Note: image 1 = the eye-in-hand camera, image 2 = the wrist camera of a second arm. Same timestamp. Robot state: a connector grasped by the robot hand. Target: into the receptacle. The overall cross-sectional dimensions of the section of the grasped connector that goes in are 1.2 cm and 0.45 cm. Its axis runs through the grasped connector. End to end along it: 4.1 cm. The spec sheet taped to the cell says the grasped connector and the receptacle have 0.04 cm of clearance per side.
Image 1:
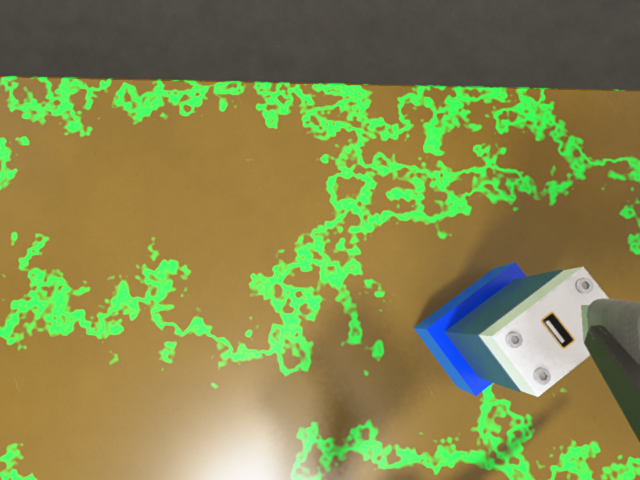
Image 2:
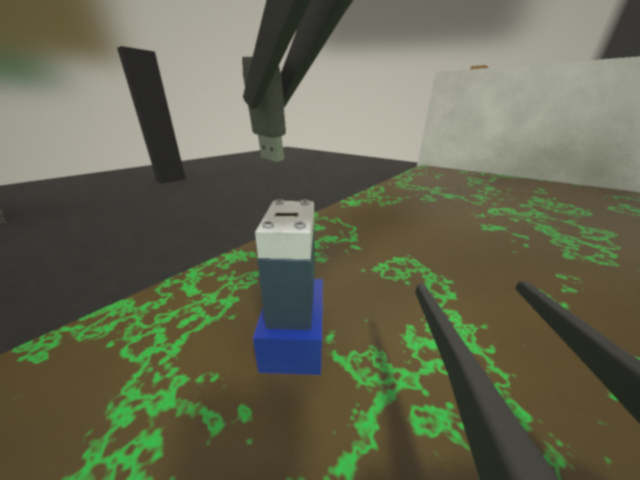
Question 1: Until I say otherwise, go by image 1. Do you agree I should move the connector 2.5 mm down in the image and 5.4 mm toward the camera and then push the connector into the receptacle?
Not yet. That move goes the wrong way. Tilt the connector's tail end 6 degrees up in the image and 9 degrees away from the camera, pivoting on its tip. Turn it 34 degrees counterclockwise, as seen from its tail end. Move the connector 2.5 mm down in the image and 5.4 mm away from the camera. Then push it straight in.
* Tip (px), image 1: (589, 323)
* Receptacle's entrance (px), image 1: (557, 330)
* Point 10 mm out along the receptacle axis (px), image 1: (571, 330)
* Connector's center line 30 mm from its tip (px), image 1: (635, 335)
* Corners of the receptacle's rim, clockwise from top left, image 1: (541, 320), (552, 312), (574, 340), (563, 348)
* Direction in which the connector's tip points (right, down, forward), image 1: [0.15, 0.07, 0.99]
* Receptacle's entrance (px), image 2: (286, 214)
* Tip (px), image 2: (272, 158)
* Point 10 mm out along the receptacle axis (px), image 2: (285, 197)
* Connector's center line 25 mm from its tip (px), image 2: (265, 102)
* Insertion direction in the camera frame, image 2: [-0.01, 0.88, 0.47]
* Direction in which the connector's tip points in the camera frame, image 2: [0.01, 0.78, 0.62]
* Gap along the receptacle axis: 31.5 mm
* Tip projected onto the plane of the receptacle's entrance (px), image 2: (276, 216)
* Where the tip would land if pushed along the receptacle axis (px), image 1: (543, 323)
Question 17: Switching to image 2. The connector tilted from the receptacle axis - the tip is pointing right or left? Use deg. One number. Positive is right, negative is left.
3
